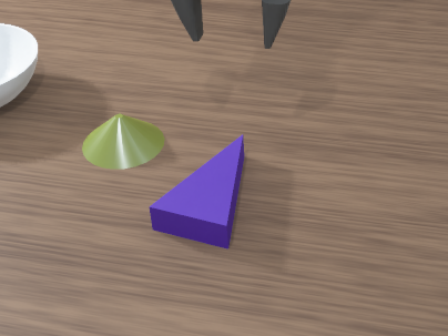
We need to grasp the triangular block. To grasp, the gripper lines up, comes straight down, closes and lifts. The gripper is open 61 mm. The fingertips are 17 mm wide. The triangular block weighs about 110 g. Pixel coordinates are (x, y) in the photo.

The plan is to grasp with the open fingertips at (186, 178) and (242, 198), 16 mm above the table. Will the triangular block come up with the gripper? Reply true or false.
true
